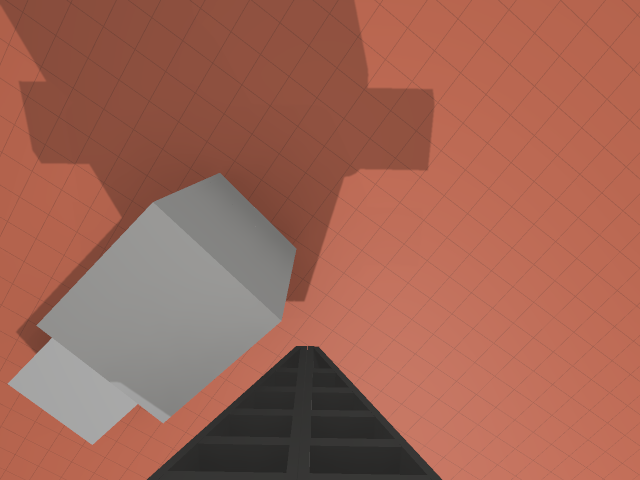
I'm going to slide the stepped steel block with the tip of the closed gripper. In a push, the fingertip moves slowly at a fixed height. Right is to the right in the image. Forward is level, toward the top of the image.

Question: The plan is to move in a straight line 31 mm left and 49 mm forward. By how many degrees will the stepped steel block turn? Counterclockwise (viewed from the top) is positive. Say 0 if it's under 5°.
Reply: 40

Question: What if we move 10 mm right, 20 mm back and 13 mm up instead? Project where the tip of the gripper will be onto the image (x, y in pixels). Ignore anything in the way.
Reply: (333, 427)
